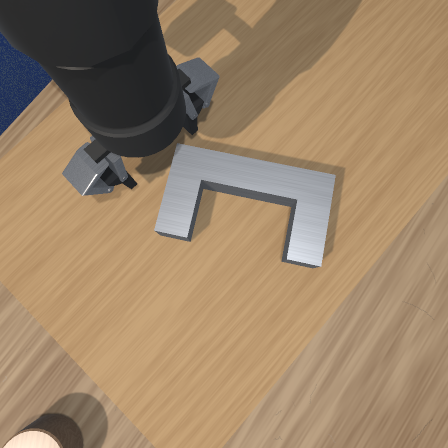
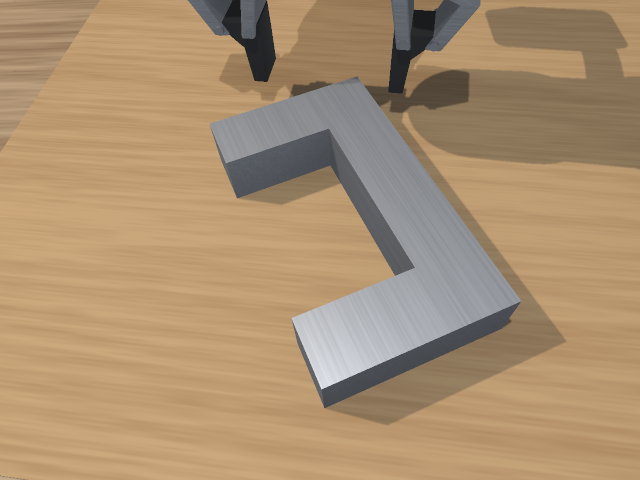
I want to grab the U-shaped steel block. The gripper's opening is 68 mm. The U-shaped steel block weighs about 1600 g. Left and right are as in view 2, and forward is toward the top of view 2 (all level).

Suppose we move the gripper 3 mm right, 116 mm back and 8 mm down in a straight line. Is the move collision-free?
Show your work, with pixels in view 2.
Path of the gripper's tip: (330, 74) to (340, 259)
Height above the table: 18 mm to 10 mm
After 31 mm, a finger hits the U-shaped steel block at (265, 123).
Answer: No.
